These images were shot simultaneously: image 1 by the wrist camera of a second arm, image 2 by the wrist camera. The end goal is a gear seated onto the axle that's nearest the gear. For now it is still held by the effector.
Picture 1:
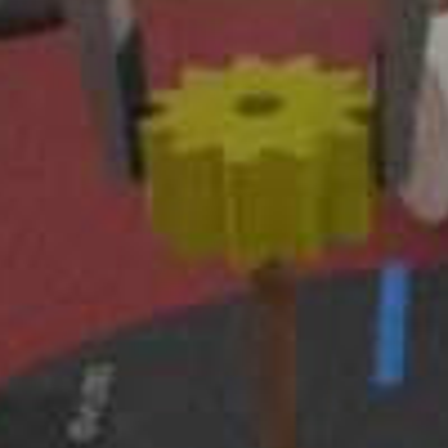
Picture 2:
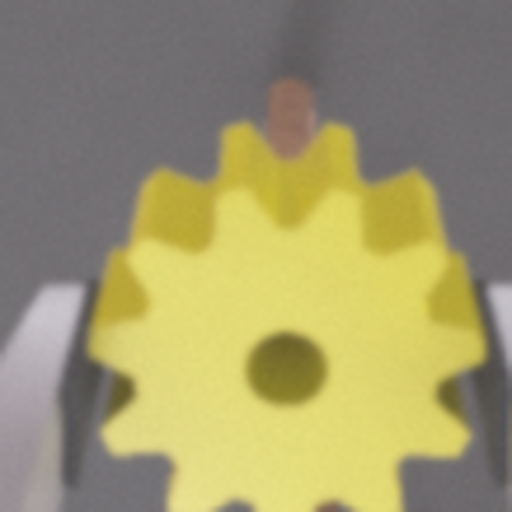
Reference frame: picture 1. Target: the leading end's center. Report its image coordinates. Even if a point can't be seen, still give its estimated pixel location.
[265, 209]
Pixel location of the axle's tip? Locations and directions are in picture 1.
[270, 268]
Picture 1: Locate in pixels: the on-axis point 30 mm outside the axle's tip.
[257, 67]
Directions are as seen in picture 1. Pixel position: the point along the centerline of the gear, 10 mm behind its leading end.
[261, 143]
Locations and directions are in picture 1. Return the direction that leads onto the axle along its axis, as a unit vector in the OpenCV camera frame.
[0.07, 0.82, 0.57]
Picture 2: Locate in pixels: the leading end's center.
[286, 287]
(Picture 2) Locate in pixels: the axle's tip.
[291, 264]
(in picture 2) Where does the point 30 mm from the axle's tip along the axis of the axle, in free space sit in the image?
[292, 423]
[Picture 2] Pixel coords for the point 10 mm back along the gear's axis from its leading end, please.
[286, 338]
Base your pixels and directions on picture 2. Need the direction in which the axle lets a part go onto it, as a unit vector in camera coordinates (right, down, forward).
[0.00, -0.22, 0.98]
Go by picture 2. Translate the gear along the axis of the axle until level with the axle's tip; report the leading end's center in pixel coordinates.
[286, 249]
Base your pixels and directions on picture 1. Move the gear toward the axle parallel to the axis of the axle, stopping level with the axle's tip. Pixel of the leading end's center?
[269, 262]
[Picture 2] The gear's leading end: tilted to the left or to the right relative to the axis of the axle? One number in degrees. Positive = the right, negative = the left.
0.0
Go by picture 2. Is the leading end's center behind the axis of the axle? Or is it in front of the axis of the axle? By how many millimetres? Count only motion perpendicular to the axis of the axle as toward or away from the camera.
1 mm in front
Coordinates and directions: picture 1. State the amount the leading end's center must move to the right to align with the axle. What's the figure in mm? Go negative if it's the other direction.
0
